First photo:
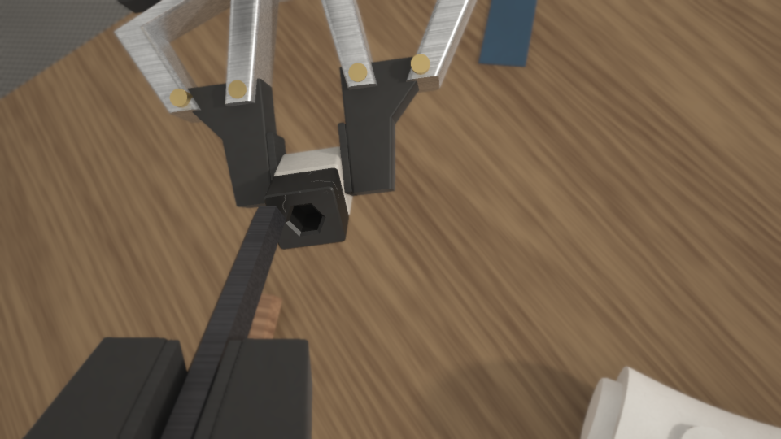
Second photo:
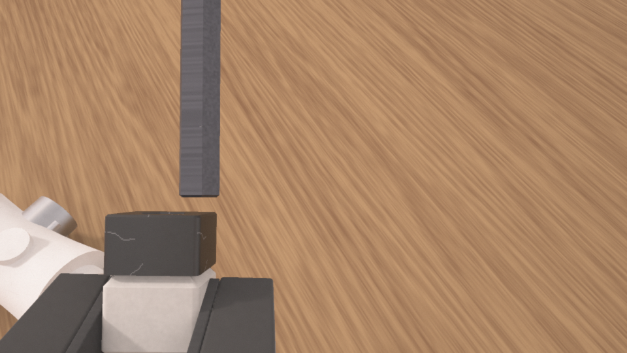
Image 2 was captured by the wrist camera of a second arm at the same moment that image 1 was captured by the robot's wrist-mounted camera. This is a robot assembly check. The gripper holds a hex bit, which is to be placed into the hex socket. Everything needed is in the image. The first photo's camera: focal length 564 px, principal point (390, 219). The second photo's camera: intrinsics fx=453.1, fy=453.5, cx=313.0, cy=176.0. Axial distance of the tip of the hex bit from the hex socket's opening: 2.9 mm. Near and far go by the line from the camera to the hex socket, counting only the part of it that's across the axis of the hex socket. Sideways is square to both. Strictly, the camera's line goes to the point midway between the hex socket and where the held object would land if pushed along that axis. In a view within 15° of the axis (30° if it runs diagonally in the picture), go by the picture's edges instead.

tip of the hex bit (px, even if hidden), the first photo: (269, 217)
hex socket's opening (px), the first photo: (305, 220)
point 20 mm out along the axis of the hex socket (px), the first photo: (290, 271)
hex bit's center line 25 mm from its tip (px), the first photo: (243, 287)
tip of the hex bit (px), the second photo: (199, 197)
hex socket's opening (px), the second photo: (165, 213)
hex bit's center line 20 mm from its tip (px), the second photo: (200, 83)
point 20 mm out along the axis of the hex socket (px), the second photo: (168, 103)
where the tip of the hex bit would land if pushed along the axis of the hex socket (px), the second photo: (198, 214)
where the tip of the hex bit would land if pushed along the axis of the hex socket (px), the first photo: (272, 211)
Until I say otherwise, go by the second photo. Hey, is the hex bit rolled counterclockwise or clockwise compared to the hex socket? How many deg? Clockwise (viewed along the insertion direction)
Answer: 9.7° clockwise
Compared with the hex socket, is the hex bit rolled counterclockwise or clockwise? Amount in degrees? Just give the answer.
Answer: 9.7° clockwise
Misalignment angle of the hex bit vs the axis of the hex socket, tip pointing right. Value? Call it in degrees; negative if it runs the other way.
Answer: 0.6
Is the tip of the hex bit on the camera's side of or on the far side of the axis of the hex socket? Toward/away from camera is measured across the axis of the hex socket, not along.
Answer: camera's side
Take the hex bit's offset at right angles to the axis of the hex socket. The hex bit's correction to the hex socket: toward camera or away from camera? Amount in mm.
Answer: Away from camera, 5.2 mm.
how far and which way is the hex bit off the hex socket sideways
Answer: 5.7 mm right
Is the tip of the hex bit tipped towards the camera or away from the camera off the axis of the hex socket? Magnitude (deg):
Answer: 0.4° towards
